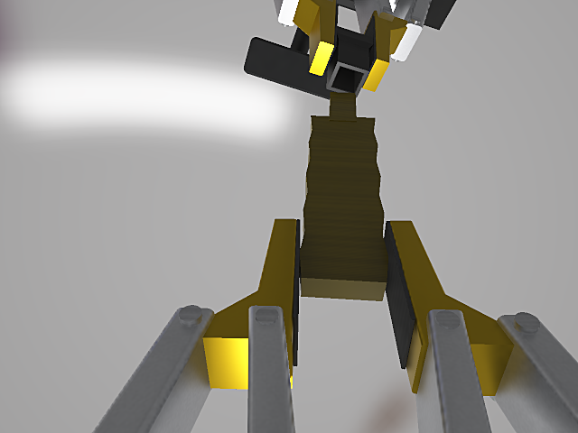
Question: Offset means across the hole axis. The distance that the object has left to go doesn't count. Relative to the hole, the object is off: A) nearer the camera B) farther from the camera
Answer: A
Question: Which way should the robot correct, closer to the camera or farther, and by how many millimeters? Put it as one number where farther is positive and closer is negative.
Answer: +3.4 mm
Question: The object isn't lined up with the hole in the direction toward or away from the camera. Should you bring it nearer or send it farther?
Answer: Farther
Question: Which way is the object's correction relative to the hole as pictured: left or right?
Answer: Right
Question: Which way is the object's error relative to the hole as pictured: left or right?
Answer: Left
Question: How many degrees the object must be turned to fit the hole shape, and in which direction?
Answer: 17° clockwise
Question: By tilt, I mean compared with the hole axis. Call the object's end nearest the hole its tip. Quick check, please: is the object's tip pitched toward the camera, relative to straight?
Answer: No
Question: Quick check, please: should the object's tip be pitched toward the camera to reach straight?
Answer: Yes
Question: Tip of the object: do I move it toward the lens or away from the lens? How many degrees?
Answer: Toward the lens, 5°
